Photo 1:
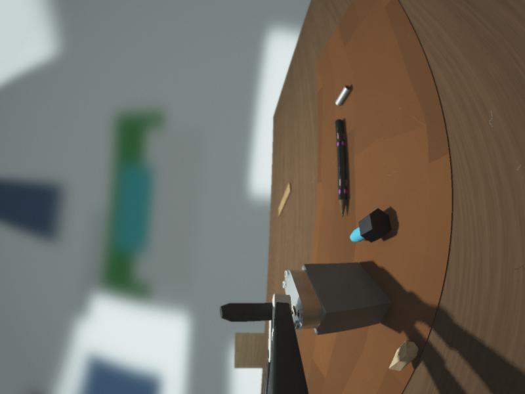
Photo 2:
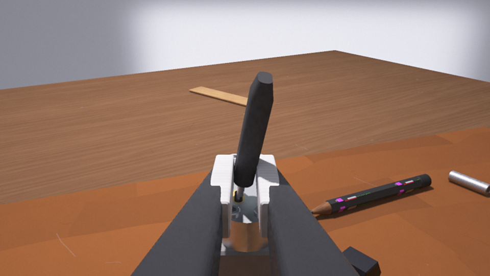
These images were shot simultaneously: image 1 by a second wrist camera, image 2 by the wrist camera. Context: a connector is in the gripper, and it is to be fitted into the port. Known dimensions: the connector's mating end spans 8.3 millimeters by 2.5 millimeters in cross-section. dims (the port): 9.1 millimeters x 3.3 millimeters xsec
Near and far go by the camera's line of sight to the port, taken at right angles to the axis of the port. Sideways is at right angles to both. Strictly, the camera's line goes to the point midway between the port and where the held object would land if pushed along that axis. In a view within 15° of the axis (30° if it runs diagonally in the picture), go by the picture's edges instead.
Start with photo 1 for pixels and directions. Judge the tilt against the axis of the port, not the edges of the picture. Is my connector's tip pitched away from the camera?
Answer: Yes.

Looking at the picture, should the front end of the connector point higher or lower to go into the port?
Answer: lower

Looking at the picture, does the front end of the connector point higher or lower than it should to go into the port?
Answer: higher
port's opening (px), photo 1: (294, 310)
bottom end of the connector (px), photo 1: (290, 309)
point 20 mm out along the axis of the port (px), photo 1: (266, 311)
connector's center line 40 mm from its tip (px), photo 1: (234, 312)
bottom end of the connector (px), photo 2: (240, 189)
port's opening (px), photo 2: (238, 196)
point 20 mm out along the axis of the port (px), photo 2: (238, 149)
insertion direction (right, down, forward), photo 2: [0.00, 0.92, 0.39]
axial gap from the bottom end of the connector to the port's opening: 2.8 mm
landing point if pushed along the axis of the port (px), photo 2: (240, 196)
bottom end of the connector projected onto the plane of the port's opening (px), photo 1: (294, 309)
